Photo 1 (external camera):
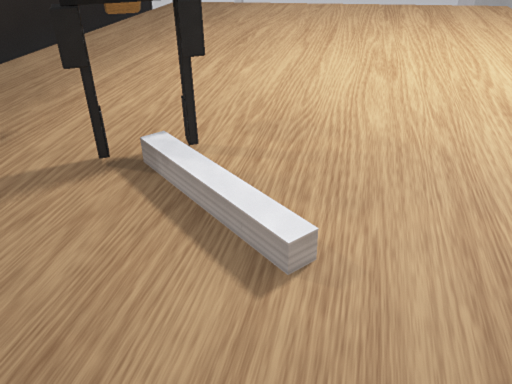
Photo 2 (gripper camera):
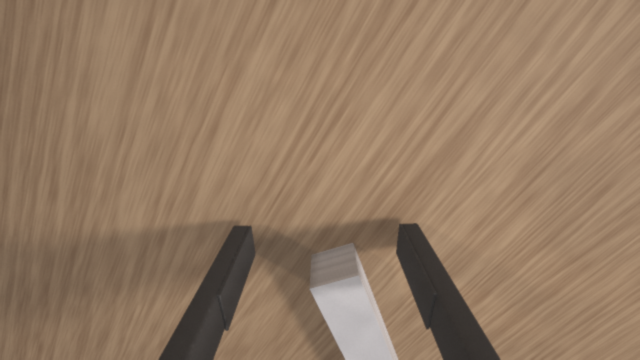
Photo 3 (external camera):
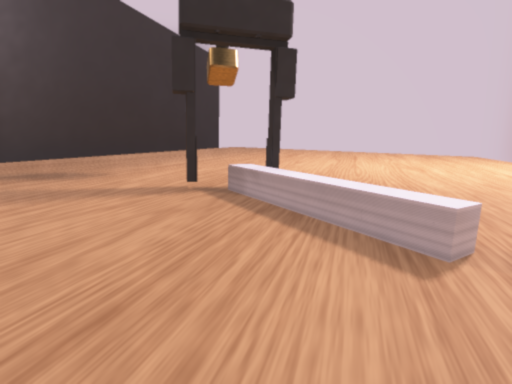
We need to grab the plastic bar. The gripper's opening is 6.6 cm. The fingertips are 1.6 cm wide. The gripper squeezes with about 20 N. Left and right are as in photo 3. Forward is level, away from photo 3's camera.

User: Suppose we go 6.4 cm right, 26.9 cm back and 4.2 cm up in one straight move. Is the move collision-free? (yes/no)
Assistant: no
